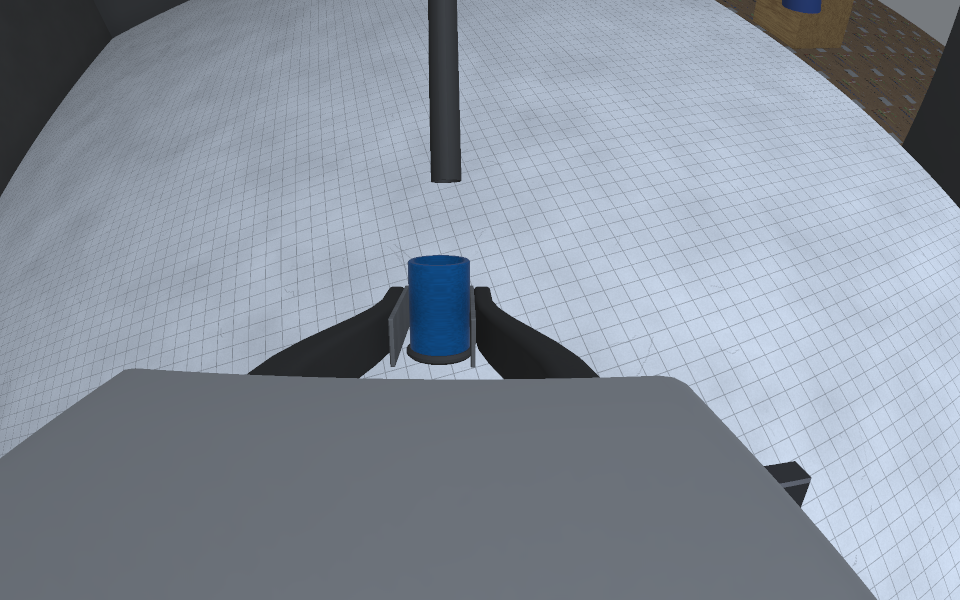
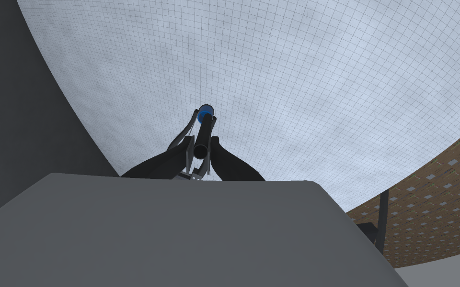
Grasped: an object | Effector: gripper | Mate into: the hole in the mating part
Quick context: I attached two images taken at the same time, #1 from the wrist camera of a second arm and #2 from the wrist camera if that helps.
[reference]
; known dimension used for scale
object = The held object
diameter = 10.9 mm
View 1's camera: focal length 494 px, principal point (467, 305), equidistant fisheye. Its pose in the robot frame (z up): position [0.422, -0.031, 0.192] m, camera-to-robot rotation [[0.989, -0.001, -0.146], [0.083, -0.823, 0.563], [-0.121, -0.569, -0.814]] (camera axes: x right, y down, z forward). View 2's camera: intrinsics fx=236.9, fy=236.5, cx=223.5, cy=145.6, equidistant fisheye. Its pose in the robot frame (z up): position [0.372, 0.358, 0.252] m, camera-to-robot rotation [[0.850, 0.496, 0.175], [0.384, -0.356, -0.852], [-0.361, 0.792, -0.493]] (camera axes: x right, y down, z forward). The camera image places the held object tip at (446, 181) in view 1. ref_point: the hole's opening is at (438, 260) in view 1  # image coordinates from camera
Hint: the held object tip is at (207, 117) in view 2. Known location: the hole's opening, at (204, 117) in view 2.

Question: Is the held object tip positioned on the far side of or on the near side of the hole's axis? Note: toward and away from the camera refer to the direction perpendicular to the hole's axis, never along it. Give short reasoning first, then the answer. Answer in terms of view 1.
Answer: View 1: tip at (446, 181), hole at (438, 260)
View 2: tip at (207, 117), hole at (204, 117)
Let g be the gap along the axis, d the offset away from view 1's camera, and s the offset to the right in view 1
s ≈ 2.8 mm
In view 1 it looks 28.1 mm out along the axis: 0.98 g + 0.18 d = 28.1
In view 2 it looks -1.5 mm out along the axis: 0.3 g - 0.95 d + 0.1 s = -1.5
Solving: g = 26.8 mm, d = 10.3 mm
=> Far side
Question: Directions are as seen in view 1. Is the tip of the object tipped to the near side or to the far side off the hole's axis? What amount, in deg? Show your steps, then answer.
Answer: Tip at (446, 181)
50 mm back along its center line: (443, 50)
If it were straight, that would be at (446, 44)
The difference has a component of 4.5 px to the far side
At about 0.65 px/mm, that's 4.5 / 0.65 = 6.9 mm
Its tail end leans asin(6.9 / 50) = 8° that way, so its tip points to the near side
=> Near side, 8°
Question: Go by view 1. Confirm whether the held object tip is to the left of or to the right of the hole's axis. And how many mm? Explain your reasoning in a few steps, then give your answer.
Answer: Tip at (446, 181), hole at (438, 260)
Gap along the axis ≈ 26.7 mm
Pushed straight in, it lands at (446, 255)
Its miss has a component of 7.8 px right
Scale that way ≈ 2.83 px/mm
Offset = 7.8 / 2.83 = 2.8 mm
=> Right, 2.8 mm
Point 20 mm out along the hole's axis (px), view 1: (438, 201)
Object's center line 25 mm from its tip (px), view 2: (207, 120)
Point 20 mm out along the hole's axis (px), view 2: (203, 122)
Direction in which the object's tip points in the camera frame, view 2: [-0.03, -0.27, 0.96]
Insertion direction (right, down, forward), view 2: [0.00, -0.40, 0.92]
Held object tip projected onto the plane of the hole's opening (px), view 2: (209, 112)
